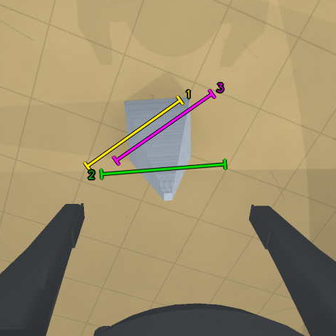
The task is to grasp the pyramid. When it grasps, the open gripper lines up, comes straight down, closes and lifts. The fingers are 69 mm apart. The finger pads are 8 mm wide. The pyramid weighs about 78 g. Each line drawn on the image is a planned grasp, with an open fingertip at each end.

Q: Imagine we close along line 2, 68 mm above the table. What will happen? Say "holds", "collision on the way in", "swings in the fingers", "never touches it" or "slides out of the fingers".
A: holds
